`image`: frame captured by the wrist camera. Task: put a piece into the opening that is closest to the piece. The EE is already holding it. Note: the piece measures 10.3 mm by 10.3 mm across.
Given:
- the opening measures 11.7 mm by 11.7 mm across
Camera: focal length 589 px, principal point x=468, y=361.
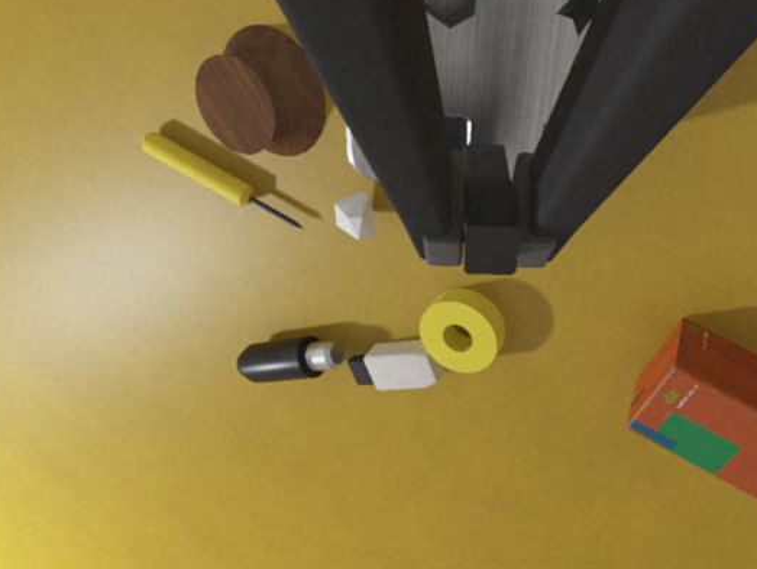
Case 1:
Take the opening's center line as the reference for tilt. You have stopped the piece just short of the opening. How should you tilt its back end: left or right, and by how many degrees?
Right, 4.8°
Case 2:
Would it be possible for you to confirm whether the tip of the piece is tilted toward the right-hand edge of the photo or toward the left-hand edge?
It is tilted toward the right-hand edge.
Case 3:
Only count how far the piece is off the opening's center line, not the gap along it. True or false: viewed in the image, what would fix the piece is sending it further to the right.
False
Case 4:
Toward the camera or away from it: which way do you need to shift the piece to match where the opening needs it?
Toward
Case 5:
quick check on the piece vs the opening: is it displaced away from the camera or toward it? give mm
away from the camera, 6.2 mm
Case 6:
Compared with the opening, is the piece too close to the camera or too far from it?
Too far
